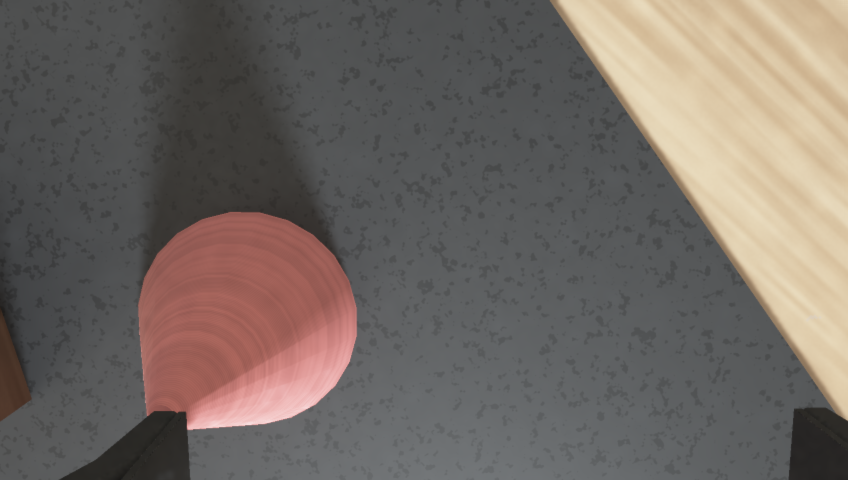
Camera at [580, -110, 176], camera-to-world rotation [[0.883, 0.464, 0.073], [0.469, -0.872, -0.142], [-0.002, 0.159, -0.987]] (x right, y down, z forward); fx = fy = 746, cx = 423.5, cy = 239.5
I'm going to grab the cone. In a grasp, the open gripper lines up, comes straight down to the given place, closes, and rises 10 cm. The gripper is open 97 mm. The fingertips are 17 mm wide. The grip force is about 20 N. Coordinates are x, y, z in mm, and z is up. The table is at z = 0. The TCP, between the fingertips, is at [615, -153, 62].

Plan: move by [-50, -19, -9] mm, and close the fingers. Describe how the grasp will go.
It's held firmly, and lifts cleanly.

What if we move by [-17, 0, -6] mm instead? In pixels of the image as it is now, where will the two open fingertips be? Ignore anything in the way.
[112, 400] and [687, 397]

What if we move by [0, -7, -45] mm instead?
[240, 394] and [674, 392]

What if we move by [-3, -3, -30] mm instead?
[215, 401] and [696, 399]
